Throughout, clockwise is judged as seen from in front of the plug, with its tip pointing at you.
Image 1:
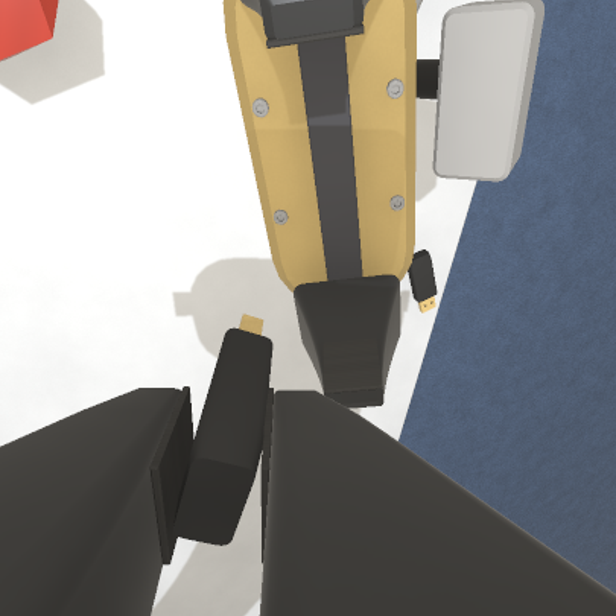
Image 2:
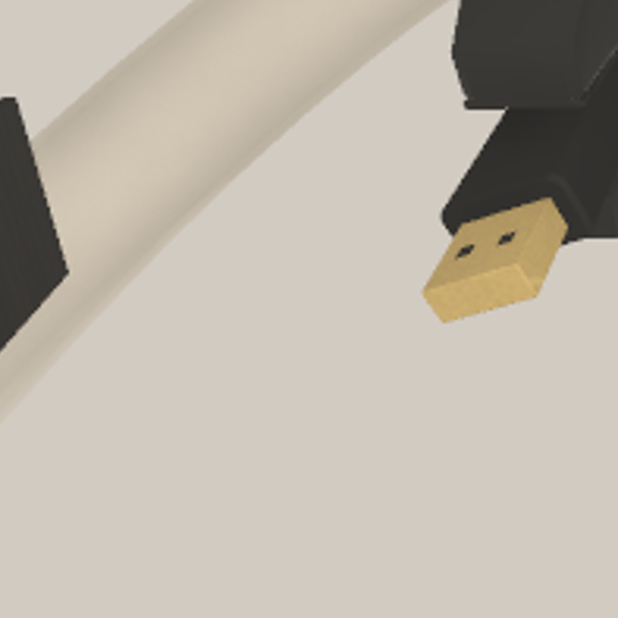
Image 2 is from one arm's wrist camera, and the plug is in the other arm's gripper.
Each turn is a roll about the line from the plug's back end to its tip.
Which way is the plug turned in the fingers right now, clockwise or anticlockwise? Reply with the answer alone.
Anticlockwise
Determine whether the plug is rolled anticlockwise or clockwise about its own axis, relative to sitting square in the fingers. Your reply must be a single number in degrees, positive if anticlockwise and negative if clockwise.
16
